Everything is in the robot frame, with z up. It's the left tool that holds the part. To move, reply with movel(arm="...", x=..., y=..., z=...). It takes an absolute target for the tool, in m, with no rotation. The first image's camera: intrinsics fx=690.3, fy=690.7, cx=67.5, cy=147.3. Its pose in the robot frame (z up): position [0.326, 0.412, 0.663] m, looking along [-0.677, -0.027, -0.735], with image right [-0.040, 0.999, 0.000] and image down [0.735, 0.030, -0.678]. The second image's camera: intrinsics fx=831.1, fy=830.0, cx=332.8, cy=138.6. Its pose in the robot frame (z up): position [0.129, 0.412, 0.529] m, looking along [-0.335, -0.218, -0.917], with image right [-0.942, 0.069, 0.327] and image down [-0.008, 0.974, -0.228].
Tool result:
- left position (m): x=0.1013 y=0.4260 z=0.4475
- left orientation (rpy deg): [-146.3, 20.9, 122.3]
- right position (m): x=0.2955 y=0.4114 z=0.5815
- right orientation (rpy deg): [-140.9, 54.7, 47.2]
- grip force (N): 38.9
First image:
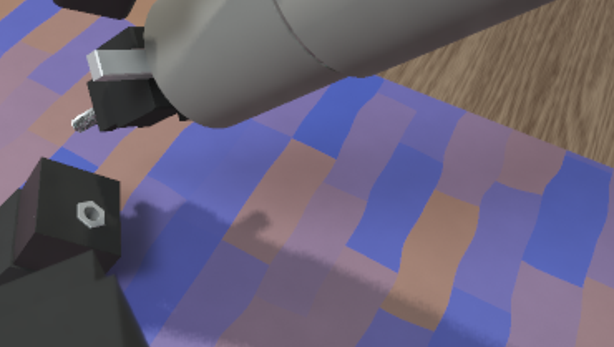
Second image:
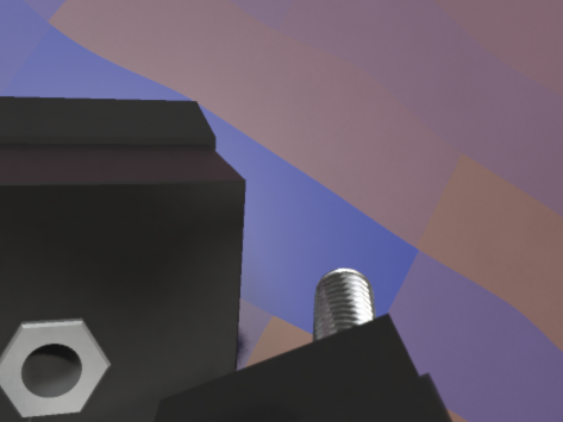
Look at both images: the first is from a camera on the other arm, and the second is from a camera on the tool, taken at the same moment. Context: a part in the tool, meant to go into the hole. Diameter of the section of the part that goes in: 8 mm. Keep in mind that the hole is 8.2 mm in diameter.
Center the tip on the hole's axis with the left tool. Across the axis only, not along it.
movel(arm="left", x=0.1379, y=0.4407, z=0.4412)
